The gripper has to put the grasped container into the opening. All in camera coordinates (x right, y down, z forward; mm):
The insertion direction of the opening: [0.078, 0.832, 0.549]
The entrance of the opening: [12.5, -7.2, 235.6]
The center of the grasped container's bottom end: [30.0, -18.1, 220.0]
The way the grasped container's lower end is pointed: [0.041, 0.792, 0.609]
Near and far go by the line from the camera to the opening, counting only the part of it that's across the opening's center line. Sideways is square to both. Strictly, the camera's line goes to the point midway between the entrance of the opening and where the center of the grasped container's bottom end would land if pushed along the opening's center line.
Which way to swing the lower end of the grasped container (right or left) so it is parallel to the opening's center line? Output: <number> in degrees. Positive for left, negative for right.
-2

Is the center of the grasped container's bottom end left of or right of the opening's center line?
Right

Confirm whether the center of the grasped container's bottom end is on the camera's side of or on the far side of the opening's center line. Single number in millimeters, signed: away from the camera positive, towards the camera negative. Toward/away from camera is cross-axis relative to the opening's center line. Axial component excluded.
-6

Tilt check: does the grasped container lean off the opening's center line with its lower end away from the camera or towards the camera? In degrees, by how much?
Away, 4°
